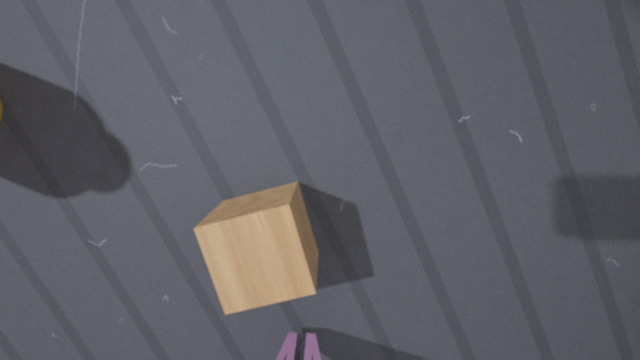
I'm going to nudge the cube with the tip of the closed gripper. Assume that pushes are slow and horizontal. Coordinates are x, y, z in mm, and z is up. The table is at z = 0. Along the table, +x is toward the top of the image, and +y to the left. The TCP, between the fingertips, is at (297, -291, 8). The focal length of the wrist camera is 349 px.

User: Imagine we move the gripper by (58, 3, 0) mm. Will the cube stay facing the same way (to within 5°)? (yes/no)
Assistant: no

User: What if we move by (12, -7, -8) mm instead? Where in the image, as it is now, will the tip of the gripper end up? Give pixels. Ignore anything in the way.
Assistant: (316, 310)

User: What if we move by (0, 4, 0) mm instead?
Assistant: (294, 339)

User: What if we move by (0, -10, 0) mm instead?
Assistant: (321, 340)
